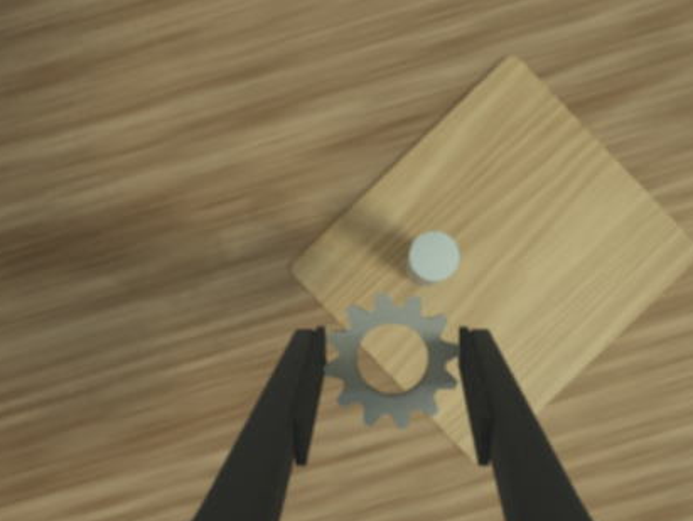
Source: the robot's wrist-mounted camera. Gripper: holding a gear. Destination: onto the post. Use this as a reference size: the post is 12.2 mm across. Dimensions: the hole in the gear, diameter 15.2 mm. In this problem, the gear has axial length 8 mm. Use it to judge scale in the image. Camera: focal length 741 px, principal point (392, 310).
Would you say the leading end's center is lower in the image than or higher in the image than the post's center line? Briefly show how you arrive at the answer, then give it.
Leading end at (392, 357), post at (434, 256)
Gap along the axis ≈ 23.4 mm
Pushed straight on, it lands at (392, 351)
Its miss has a component of 94.9 px down in the image
Scale that way ≈ 4.06 px/mm
Offset = 94.9 / 4.06 = 23.4 mm
Answer: Lower

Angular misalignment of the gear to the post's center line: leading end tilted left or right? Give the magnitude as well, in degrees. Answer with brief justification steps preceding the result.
Leading end at (392, 357)
10 mm back along its center line: (392, 361)
If it were straight, that would be at (392, 361)
The difference has a component of 0.0 px right
At about 4.96 px/mm, that's 0.0 / 4.96 = 0.0 mm
Its tail end leans asin(0.0 / 10) = 0° that way
Answer: 0 degrees

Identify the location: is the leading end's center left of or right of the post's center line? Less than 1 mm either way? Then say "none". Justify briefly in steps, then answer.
Leading end at (392, 357), post at (434, 256)
Gap along the axis ≈ 23.4 mm
Pushed straight on, it lands at (392, 351)
Its miss has a component of 42.1 px left
Scale that way ≈ 4.06 px/mm
Offset = 42.1 / 4.06 = 10.4 mm
Answer: Left

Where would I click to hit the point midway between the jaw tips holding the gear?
(392, 345)

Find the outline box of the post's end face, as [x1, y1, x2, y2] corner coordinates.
[409, 231, 459, 280]

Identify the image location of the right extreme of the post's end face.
(459, 256)

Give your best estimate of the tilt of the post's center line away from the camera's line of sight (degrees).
5

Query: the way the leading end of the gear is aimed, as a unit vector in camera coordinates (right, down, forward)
[0.00, -0.01, 1.00]

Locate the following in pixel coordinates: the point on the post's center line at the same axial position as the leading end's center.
(440, 249)
